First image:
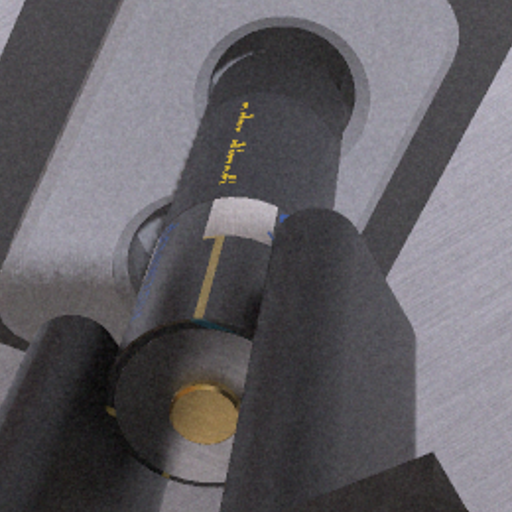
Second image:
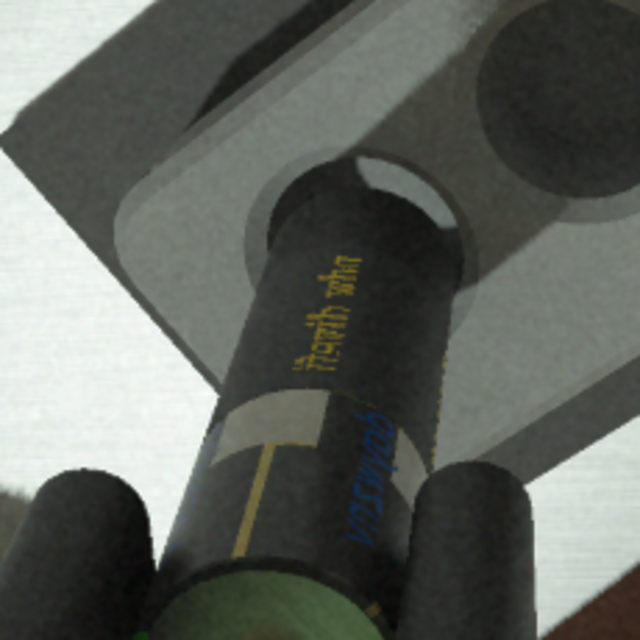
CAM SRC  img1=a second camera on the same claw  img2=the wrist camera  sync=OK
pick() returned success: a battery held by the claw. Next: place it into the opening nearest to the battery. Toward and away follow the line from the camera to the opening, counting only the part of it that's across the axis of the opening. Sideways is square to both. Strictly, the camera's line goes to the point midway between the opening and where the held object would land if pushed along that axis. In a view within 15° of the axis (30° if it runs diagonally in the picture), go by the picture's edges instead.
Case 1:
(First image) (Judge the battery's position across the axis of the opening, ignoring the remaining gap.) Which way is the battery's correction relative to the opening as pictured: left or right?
Right
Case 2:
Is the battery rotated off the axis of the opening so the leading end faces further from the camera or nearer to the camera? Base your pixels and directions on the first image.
Nearer
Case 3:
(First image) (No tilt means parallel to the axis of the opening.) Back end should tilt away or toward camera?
toward
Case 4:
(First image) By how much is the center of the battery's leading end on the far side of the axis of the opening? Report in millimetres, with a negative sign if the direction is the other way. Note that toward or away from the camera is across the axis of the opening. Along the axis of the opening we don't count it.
0.5
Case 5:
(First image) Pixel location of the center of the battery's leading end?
(276, 113)
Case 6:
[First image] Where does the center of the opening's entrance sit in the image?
(282, 101)
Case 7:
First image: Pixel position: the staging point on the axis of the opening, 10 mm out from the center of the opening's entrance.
(284, 126)
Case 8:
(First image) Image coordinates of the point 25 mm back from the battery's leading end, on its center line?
(256, 199)
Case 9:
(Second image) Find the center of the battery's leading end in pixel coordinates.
(362, 272)
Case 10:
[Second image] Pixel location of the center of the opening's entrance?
(360, 259)
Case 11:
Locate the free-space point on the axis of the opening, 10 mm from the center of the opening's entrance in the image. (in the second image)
(335, 301)
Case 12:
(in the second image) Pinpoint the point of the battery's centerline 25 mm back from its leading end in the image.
(335, 391)
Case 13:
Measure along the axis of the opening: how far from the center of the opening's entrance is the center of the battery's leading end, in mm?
3.2 mm
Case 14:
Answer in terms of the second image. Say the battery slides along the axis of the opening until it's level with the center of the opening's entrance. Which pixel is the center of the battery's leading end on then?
(370, 258)
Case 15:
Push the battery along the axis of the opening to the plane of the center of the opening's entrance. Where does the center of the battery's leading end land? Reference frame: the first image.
(276, 105)
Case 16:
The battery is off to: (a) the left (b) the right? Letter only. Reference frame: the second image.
b
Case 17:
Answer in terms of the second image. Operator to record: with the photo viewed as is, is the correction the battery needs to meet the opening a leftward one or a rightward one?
Leftward
